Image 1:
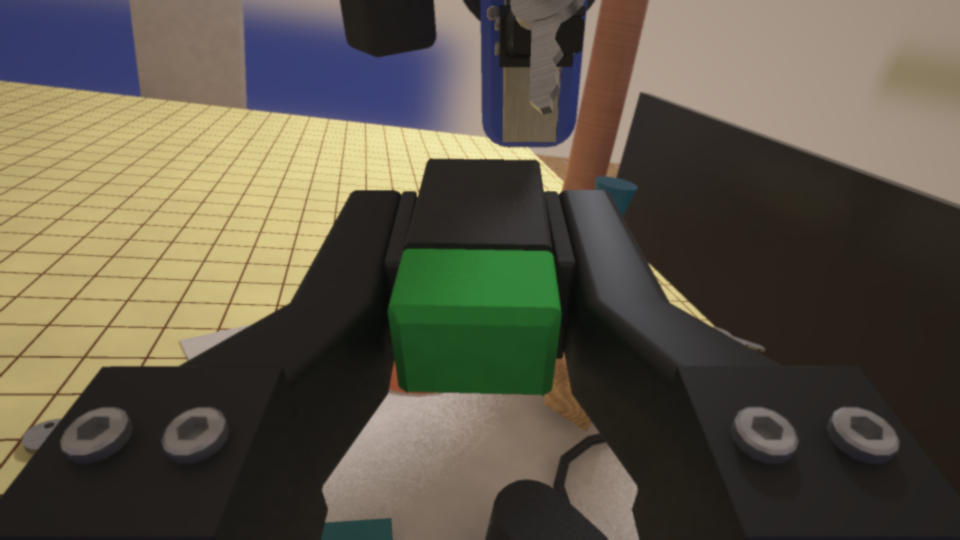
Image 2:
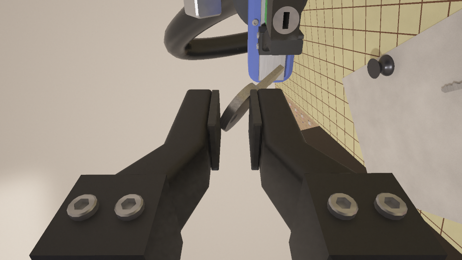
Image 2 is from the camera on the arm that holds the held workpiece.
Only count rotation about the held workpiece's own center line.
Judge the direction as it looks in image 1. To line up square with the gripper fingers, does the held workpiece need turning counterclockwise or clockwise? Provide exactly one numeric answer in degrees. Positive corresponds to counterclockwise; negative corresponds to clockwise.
-24

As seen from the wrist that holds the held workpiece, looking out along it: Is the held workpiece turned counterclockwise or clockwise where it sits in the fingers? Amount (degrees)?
clockwise, 24°
